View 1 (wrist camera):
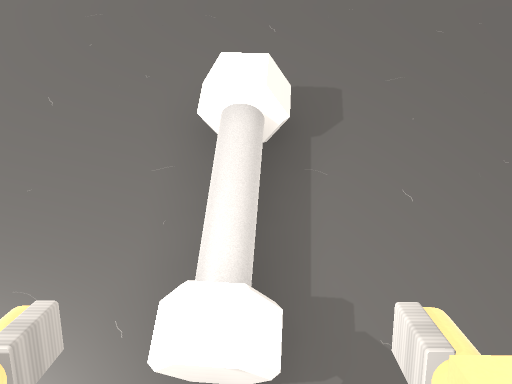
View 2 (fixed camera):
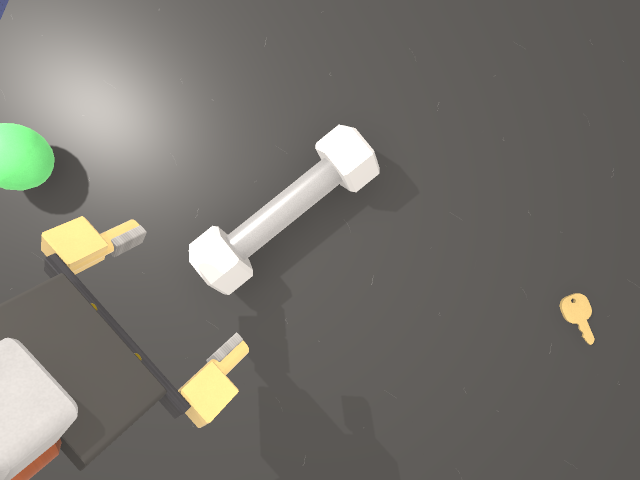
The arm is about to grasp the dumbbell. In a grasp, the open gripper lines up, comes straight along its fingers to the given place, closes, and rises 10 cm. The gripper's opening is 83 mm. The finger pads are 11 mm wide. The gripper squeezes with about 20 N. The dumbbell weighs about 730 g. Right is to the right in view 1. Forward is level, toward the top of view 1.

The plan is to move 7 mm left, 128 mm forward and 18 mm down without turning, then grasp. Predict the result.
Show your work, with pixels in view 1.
Open fingertips: (134, 50) and (317, 48)
Their height above the table: 68 mm
Way in: clear.
Between the pads: nothing. They close 28 mm short of it.
Answer: The fingers miss it, and close on air.
